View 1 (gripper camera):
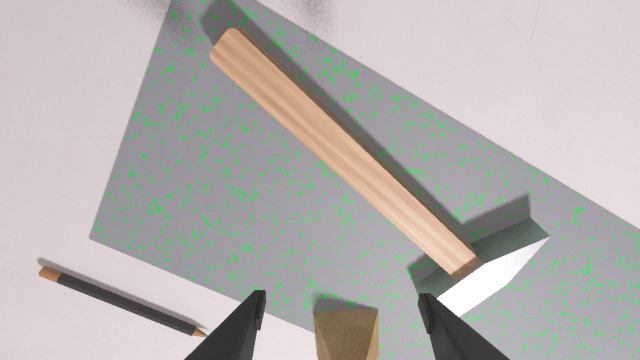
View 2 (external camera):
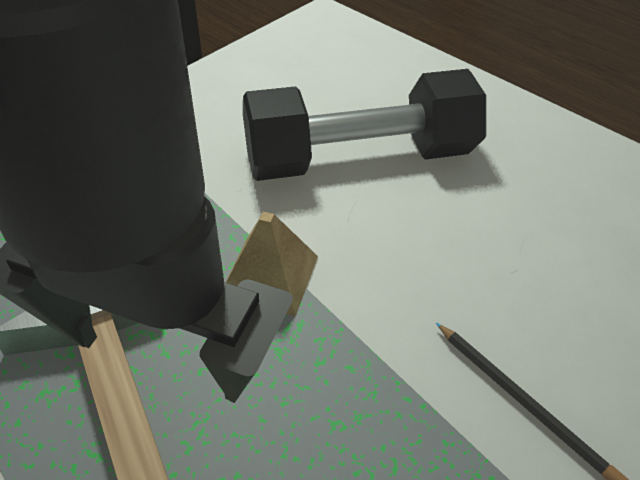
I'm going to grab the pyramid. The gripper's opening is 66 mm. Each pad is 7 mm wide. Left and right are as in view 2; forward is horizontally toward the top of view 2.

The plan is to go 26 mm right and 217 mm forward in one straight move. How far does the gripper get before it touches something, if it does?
All the way
